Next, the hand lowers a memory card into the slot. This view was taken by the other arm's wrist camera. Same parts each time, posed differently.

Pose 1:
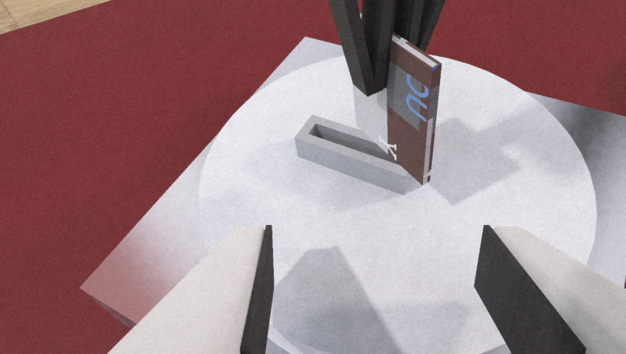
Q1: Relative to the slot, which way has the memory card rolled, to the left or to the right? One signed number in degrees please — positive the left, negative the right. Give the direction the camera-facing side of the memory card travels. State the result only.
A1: 28
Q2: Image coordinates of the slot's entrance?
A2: [355, 143]
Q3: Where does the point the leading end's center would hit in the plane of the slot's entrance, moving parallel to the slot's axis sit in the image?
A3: [389, 171]
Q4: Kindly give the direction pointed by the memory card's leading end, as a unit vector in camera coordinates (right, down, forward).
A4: [0.14, 0.61, 0.78]

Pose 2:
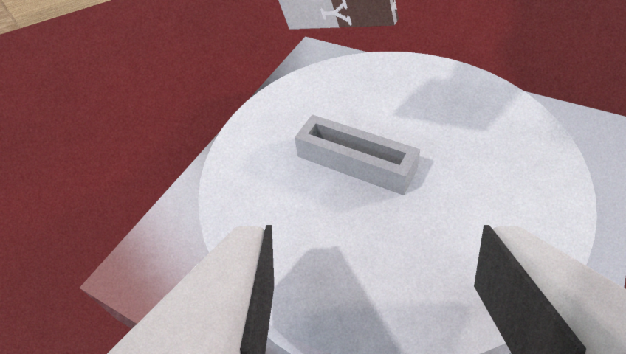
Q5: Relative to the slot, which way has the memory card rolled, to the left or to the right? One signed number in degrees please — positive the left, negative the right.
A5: -2
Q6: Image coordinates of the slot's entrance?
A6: [355, 143]
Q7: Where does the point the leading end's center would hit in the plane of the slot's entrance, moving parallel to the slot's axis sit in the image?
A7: [346, 144]
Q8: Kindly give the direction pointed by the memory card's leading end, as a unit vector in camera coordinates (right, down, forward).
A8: [0.31, 0.68, 0.67]
